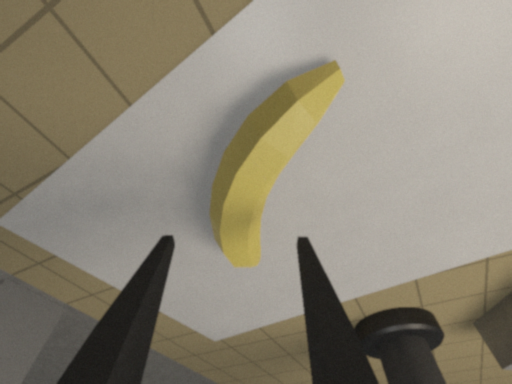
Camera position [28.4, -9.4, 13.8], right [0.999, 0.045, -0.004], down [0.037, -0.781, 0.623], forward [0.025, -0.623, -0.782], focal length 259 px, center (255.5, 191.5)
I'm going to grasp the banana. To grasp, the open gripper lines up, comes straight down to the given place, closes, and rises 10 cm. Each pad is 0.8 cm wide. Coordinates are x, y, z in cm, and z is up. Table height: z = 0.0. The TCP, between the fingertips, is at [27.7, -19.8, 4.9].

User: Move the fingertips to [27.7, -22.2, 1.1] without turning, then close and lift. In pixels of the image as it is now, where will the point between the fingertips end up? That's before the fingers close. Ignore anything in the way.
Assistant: [239, 221]

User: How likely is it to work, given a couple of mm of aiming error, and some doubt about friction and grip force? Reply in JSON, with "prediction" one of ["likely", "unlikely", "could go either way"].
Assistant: {"prediction": "likely"}

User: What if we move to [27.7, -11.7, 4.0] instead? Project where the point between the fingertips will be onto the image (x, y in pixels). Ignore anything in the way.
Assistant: [236, 68]

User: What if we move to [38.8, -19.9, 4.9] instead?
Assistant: [442, 247]

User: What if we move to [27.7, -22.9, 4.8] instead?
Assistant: [235, 274]

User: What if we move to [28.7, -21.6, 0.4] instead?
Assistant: [254, 209]

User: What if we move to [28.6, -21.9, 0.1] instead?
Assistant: [251, 209]

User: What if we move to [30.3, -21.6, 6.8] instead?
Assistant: [283, 294]

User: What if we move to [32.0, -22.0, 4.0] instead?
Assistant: [307, 255]
